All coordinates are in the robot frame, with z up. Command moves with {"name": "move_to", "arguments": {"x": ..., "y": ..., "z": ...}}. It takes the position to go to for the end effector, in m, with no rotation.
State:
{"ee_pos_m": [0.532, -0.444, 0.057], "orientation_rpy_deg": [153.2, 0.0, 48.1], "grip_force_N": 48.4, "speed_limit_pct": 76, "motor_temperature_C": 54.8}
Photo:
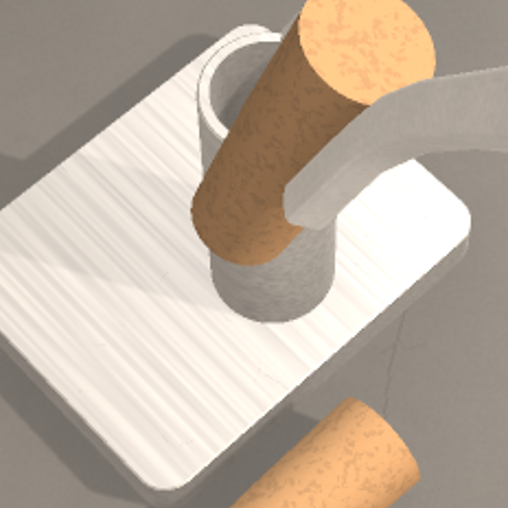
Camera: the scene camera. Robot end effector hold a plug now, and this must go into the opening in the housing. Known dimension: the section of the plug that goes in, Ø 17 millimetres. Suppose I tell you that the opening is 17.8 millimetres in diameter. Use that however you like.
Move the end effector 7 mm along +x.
{"name": "move_to", "arguments": {"x": 0.539, "y": -0.444, "z": 0.057}}
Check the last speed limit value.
76%
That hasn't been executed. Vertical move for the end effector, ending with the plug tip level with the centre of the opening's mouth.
{"name": "move_to", "arguments": {"x": 0.532, "y": -0.444, "z": 0.050}}
